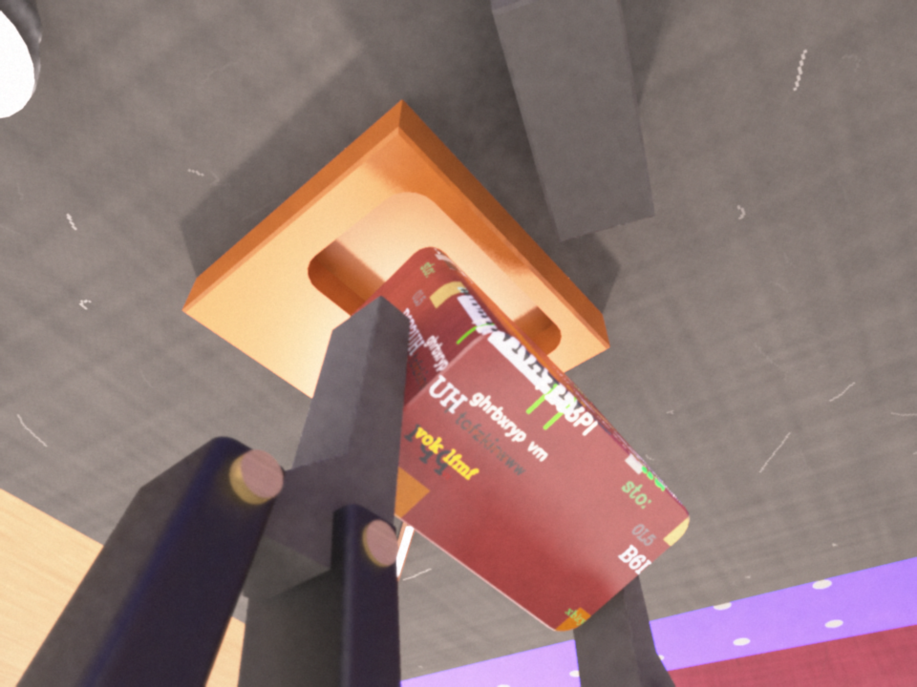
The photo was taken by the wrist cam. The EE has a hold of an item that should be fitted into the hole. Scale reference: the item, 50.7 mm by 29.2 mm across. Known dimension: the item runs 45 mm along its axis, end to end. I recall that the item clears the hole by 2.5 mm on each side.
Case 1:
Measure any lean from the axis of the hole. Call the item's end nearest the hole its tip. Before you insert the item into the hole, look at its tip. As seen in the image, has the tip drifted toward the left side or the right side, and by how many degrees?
The left side, 13 degrees
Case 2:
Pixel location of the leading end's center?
(462, 372)
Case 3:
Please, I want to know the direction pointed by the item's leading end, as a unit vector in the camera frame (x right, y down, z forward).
[-0.23, -0.37, 0.90]
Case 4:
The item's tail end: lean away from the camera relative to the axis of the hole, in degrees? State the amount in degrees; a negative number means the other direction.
-21
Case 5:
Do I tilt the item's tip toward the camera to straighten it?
Yes.
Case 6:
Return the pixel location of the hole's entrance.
(439, 307)
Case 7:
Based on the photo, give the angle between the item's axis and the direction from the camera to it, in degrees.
28 deg
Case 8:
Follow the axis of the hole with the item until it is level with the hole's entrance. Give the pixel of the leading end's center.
(462, 309)
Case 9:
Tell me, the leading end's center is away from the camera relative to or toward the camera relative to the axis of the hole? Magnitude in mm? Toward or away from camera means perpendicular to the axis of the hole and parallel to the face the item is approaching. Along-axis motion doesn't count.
away, 1 mm
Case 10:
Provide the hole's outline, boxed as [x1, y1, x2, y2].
[294, 179, 572, 403]
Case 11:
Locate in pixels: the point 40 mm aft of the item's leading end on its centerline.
(523, 480)
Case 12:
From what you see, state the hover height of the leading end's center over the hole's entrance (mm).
20 mm
